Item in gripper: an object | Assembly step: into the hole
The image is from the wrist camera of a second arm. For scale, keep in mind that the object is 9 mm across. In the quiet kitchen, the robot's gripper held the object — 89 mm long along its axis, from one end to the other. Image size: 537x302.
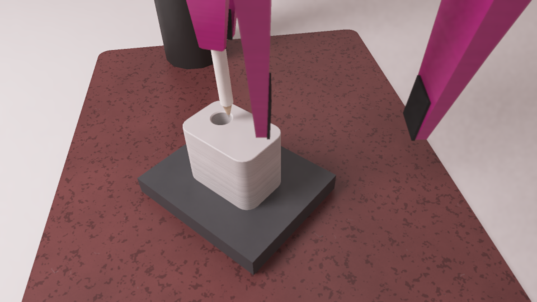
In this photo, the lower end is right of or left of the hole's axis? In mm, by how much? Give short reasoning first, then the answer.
Lower end at [229, 117], hole at [221, 117]
Gap along the axis ≈ 1.8 mm
Pushed straight in, it lands at [229, 119]
Its miss has a component of 7.7 px right
Scale that way ≈ 1.39 px/mm
Offset = 7.7 / 1.39 = 5.5 mm
Final answer: right, 5.5 mm
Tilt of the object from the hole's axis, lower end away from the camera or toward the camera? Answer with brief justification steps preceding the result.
If it were straight, the object would be seen about 52° from end-on
It's seen about 47° from end-on
Its upper end leans 52 - 47 = 5° toward the camera, so its lower end points away from the camera
Final answer: away
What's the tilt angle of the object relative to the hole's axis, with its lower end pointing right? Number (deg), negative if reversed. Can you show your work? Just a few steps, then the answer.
Lower end at [229, 117]
50 mm back along its center line: [219, 59]
If it were straight, that would be at [222, 55]
The difference has a component of 2.9 px left
At about 1.6 px/mm, that's 2.9 / 1.6 = 1.8 mm
Its upper end leans asin(1.8 / 50) = 2° that way, so its lower end points right
Final answer: +2
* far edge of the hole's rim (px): [220, 111]
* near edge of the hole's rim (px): [222, 124]
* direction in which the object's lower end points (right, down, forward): [0.04, 0.66, 0.75]
